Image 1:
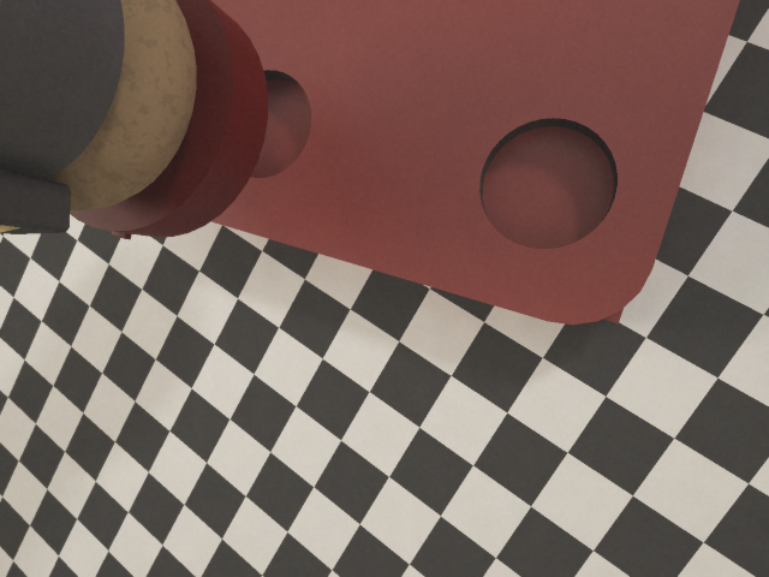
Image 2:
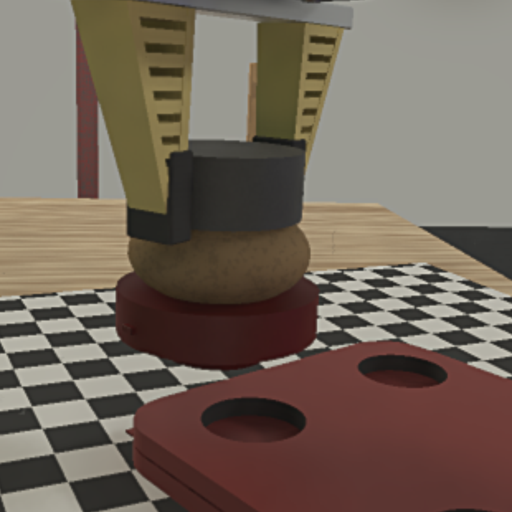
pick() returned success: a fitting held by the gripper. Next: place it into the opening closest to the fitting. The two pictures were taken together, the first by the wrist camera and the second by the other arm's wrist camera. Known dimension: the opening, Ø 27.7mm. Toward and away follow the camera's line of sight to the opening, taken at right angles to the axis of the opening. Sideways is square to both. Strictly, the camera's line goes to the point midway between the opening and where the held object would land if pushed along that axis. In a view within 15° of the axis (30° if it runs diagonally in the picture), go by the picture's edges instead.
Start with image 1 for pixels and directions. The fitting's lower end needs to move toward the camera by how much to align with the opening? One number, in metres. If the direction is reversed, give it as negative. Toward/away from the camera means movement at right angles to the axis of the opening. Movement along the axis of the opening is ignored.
0.0041
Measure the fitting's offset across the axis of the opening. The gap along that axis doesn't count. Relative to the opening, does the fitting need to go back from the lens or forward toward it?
Forward toward the lens, 4.1 mm.
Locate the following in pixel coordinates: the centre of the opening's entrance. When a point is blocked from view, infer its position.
(262, 124)
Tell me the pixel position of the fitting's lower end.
(186, 129)
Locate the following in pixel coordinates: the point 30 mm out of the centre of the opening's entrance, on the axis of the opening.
(178, 74)
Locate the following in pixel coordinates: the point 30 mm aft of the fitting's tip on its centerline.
(60, 72)
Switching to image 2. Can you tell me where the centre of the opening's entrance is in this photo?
(253, 418)
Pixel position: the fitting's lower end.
(216, 351)
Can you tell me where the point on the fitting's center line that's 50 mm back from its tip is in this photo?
(223, 155)
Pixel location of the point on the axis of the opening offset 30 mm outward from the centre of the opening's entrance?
(258, 309)
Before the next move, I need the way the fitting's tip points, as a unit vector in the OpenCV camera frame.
[-0.05, 0.97, 0.24]
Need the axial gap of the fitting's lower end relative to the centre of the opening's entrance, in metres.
0.0184 m
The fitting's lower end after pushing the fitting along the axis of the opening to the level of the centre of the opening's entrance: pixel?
(214, 418)
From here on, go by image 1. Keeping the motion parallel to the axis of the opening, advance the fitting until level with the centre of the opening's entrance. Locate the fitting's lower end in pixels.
(236, 151)
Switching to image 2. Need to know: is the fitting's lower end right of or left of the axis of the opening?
left
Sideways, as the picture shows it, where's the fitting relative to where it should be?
Too far left
